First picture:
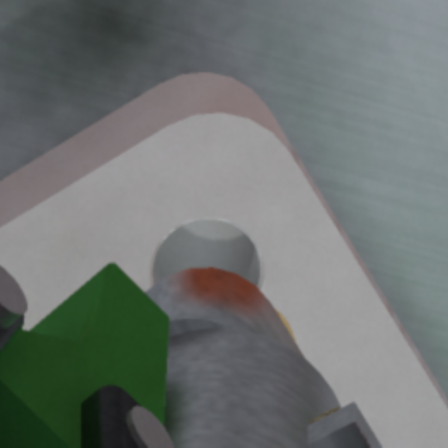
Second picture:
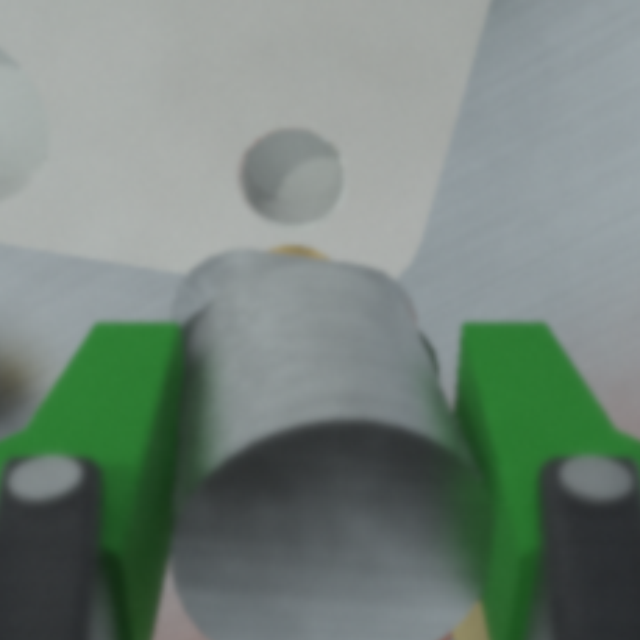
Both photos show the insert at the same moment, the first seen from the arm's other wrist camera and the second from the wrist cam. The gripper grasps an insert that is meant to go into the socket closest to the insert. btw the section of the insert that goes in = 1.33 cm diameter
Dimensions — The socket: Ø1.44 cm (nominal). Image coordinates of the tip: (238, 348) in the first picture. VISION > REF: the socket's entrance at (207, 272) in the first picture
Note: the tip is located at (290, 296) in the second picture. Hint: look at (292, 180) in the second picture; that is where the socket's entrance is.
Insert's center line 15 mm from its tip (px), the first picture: (227, 415)
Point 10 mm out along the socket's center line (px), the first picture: (213, 302)
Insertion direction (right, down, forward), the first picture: [-0.10, -0.16, 0.98]
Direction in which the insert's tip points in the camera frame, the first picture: [0.07, -0.18, 0.98]
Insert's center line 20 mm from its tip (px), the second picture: (304, 375)
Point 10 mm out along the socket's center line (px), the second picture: (291, 213)
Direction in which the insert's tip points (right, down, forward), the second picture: [-0.10, -0.50, 0.86]
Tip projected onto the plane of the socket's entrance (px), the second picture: (295, 195)
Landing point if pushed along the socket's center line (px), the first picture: (217, 259)
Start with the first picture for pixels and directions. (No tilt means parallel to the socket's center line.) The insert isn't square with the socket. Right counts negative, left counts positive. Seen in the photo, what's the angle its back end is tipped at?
9.8°
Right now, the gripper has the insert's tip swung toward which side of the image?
Right
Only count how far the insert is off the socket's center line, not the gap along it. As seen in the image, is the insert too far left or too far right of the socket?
Too far right
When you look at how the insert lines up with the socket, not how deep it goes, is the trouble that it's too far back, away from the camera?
No
